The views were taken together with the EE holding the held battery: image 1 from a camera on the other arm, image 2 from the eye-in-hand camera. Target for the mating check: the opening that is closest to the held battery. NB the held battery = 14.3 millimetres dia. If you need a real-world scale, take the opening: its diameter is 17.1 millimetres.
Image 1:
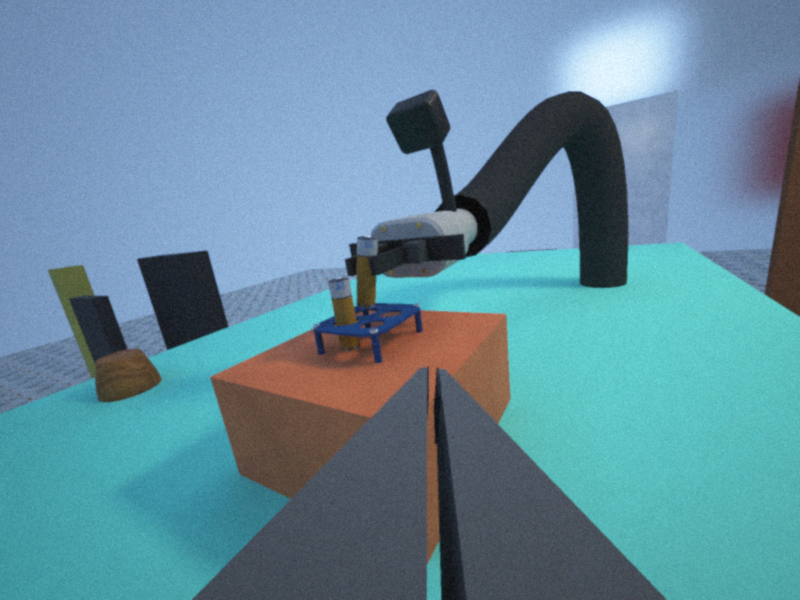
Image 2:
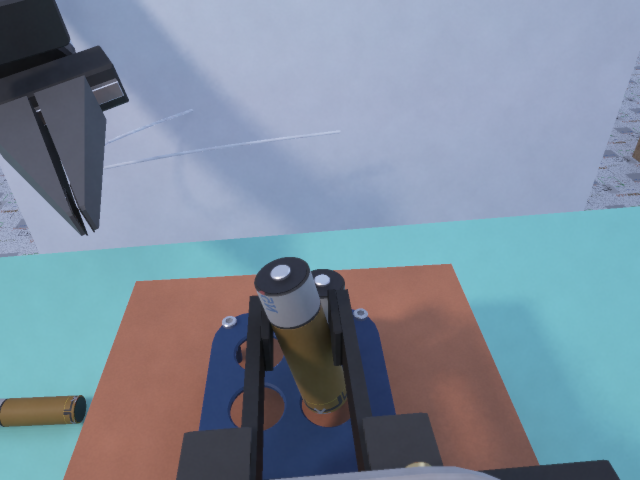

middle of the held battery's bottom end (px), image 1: (365, 304)
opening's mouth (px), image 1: (365, 311)
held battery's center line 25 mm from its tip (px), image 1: (366, 272)
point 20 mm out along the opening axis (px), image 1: (361, 285)
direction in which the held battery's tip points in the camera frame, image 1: [-0.06, 0.93, 0.36]
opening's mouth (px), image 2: (328, 401)
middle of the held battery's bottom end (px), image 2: (326, 393)
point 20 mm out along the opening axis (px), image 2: (327, 359)
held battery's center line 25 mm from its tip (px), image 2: (306, 340)
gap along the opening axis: 0.52 cm
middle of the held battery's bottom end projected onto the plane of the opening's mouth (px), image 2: (326, 404)
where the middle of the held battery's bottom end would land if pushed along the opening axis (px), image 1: (367, 311)
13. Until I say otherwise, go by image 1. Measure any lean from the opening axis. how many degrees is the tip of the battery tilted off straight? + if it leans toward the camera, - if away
-7°
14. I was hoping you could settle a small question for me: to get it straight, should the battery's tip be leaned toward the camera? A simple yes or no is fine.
Yes
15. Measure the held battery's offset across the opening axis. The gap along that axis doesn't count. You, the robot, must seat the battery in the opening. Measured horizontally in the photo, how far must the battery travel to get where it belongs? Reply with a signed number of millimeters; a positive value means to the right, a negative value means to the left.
-1.2 mm
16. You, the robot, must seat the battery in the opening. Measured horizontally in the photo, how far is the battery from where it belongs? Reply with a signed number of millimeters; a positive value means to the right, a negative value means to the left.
+1.2 mm
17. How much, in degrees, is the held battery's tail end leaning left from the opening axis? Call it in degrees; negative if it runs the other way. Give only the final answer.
-10
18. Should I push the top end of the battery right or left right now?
Left
